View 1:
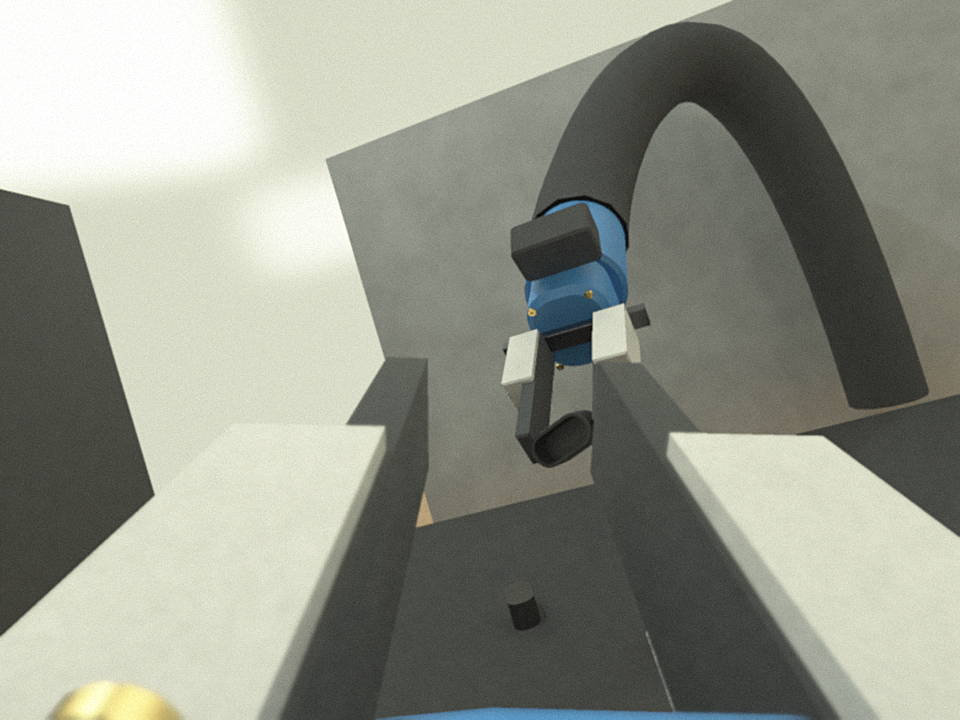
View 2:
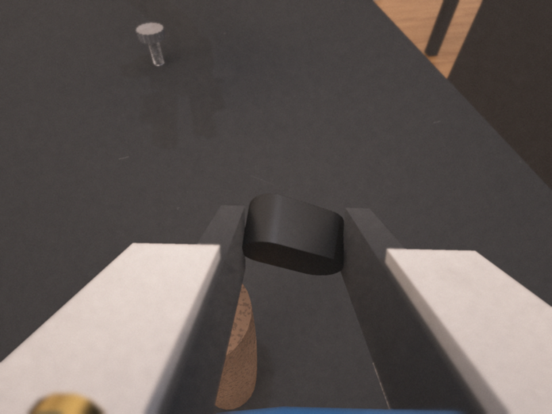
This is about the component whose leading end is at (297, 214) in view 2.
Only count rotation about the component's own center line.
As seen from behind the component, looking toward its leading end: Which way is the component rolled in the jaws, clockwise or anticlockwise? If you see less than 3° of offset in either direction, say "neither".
clockwise

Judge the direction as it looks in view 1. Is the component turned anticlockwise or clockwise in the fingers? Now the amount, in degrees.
22° anticlockwise

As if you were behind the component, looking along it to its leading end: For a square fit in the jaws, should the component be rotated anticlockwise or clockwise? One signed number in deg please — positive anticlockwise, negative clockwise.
22
